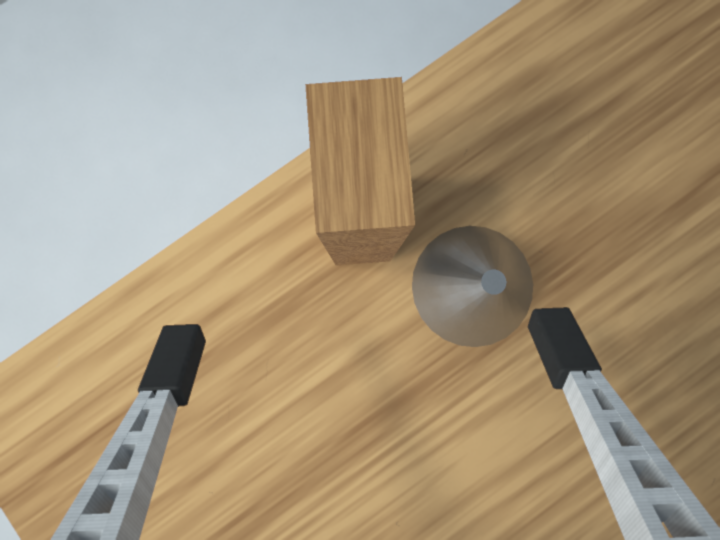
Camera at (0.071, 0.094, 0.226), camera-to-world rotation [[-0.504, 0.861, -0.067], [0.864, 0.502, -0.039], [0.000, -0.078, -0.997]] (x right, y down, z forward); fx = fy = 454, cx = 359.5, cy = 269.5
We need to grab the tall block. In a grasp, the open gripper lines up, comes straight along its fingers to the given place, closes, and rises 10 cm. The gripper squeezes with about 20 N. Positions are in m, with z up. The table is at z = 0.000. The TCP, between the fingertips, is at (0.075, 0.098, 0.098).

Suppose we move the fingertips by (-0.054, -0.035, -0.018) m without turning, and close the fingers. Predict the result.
It's held firmly, and lifts cleanly.
